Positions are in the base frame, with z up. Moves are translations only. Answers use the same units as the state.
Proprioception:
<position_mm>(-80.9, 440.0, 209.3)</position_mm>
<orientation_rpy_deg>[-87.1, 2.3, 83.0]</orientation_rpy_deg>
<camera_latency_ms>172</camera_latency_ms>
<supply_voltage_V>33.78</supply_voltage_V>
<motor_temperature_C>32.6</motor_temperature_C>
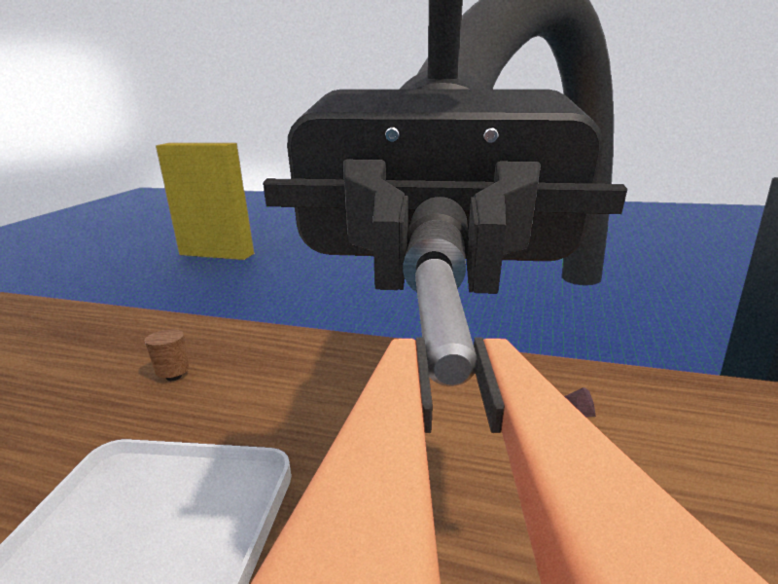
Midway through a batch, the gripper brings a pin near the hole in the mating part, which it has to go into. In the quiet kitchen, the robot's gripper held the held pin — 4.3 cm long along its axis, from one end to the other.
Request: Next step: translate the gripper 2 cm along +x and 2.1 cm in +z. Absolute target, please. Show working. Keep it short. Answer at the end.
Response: Now at (-80.9, 440.0, 209.3)
Move by (20.0, 0.0, 21.0)
x: -80.9 + 20.0 = -60.9
y: 440.0 + 0.0 = 440.0
z: 209.3 + 21.0 = 230.3
Final answer: (-60.9, 440.0, 230.3)
